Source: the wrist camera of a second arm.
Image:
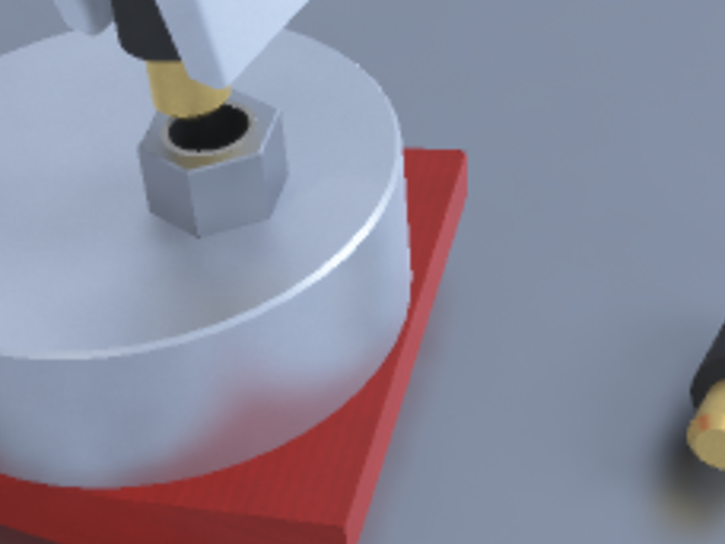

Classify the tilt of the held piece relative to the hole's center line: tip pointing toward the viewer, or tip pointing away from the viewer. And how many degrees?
Toward, 0.3 degrees
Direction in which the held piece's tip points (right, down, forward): [0.20, 0.70, 0.69]
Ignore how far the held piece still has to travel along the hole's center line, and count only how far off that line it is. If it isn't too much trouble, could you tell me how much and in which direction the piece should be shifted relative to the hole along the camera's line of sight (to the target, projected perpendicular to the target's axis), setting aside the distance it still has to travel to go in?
4 mm toward the camera
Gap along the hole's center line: 2 mm
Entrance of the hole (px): (208, 127)
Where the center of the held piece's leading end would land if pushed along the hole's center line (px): (195, 115)
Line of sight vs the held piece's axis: 57.1 degrees
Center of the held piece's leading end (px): (193, 104)
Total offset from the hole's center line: 4 mm
